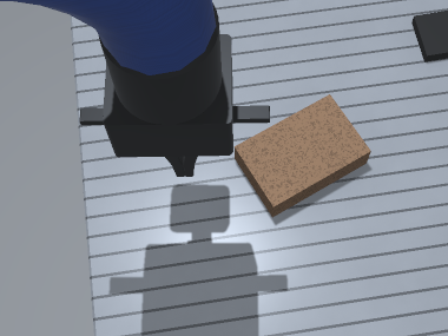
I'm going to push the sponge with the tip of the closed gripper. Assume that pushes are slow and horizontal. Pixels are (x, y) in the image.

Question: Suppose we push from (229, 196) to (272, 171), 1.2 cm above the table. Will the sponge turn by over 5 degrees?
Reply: No
